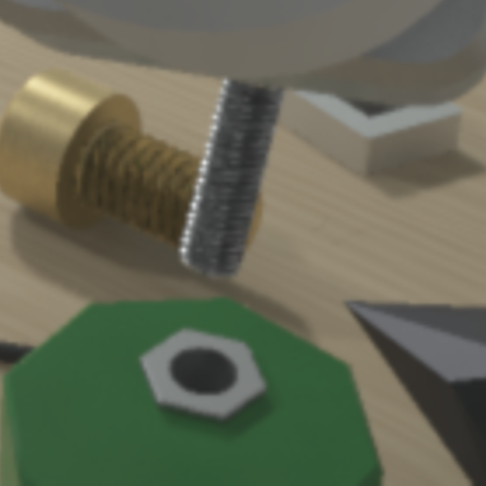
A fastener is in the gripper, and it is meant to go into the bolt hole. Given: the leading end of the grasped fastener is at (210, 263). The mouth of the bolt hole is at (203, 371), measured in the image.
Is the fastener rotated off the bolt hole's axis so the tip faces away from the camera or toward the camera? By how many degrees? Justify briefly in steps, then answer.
Tip at (210, 263)
30 mm back along its center line: (250, 98)
If it were straight, that would be at (221, 117)
The difference has a component of 26.8 px away from the camera
At about 3.98 px/mm, that's 26.8 / 3.98 = 6.7 mm
Its rear end leans asin(6.7 / 30) = 13° that way, so its tip points toward the camera
=> Toward, 13°

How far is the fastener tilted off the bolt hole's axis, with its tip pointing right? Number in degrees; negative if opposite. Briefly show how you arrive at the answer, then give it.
Tip at (210, 263)
30 mm back along its center line: (250, 98)
If it were straight, that would be at (221, 117)
The difference has a component of 28.3 px right
At about 6.49 px/mm, that's 28.3 / 6.49 = 4.4 mm
Its rear end leans asin(4.4 / 30) = 8° that way, so its tip points left
=> -8
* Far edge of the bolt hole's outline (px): (205, 347)
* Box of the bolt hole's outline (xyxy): [168, 347, 238, 395]
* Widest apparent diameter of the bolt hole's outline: 70 px
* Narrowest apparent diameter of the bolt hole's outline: 48 px
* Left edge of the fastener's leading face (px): (180, 256)
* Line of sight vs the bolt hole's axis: 47°
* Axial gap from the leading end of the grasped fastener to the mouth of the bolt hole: 23.3 mm
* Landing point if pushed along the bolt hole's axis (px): (201, 370)
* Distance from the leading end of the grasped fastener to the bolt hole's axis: 0.3 mm
